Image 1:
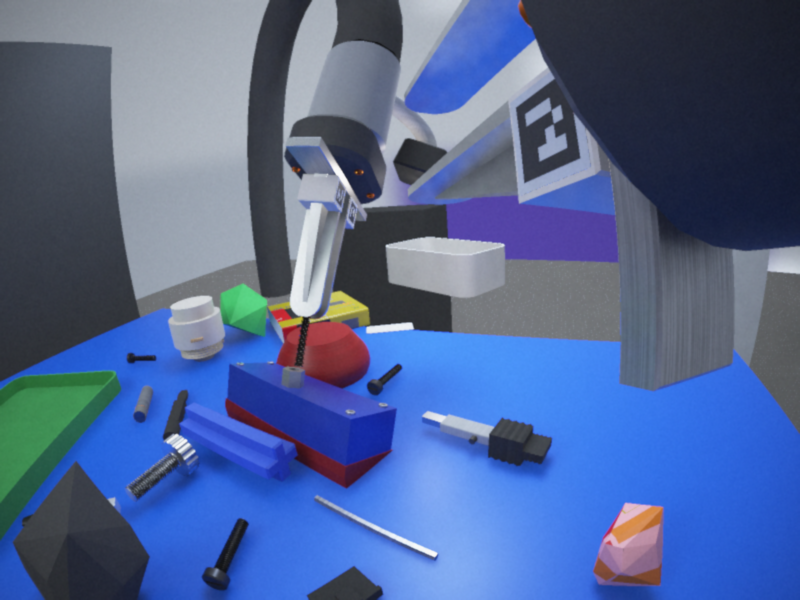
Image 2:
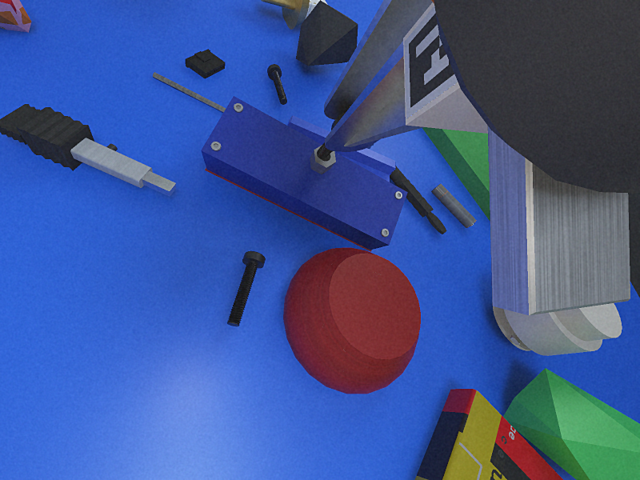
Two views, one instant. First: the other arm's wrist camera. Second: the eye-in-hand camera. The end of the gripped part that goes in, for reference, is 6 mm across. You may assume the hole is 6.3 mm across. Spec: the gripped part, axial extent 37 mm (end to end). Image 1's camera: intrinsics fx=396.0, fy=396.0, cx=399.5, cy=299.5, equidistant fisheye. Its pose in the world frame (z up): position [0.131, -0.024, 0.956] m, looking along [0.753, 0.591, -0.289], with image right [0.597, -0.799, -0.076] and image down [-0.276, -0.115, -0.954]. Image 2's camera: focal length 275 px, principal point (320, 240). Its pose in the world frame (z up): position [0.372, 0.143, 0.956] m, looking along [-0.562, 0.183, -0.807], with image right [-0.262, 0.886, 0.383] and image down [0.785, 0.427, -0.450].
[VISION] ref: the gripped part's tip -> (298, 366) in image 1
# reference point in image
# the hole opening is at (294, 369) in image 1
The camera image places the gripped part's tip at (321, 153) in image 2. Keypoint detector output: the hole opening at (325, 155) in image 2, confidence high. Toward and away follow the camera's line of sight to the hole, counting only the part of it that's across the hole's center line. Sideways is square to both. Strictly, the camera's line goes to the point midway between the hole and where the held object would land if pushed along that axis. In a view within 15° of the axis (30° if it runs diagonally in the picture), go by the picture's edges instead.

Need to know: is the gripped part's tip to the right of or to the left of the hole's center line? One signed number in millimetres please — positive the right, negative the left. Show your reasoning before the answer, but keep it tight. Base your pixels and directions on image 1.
Leading end at (298, 366), hole at (294, 369)
Gap along the axis ≈ 2.3 mm
Pushed straight in, it lands at (298, 370)
Its miss has a component of 4.0 px to the right
Scale that way ≈ 1.69 px/mm
Offset = 4.0 / 1.69 = 2.4 mm
=> 2.4
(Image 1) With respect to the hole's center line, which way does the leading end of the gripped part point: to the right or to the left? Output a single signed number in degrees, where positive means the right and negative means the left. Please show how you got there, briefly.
Leading end at (298, 366)
20 mm back along its center line: (303, 332)
If it were straight, that would be at (302, 332)
The difference has a component of 1.7 px to the right
At about 1.7 px/mm, that's 1.7 / 1.7 = 1.0 mm
Its tail end leans asin(1.0 / 20) = 3° that way, so its leading end points to the left
=> -3
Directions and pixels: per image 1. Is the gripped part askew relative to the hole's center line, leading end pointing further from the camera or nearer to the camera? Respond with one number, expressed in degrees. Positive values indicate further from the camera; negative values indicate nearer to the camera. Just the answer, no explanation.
-8
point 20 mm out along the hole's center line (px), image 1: (297, 335)
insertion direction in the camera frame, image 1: [-0.14, 0.99, 0.01]
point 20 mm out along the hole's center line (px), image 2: (337, 137)
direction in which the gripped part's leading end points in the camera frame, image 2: [-0.28, 0.00, 0.96]
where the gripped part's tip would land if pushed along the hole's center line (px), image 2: (320, 155)
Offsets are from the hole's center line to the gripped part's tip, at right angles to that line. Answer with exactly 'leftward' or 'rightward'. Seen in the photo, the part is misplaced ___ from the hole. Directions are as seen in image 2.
leftward
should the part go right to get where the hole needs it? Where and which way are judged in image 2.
yes
